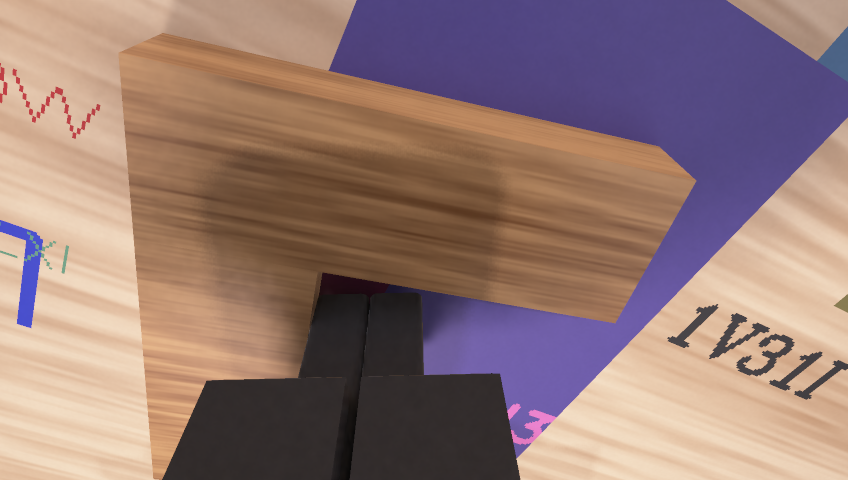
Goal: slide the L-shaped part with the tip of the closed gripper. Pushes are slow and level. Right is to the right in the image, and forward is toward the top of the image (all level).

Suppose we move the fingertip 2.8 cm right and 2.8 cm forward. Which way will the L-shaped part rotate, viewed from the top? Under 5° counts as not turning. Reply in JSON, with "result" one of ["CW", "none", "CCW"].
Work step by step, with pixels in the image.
The push goes from [373, 331] to [521, 211].
In the image, it goes mostly right.
The center of mass is at [322, 276]. Projected to the push's height, it's at [324, 268].
The push's line passes below the center of mass.
Pushing right, below the center of mass, turns it counterclockwise.
Answer: {"result": "CCW"}
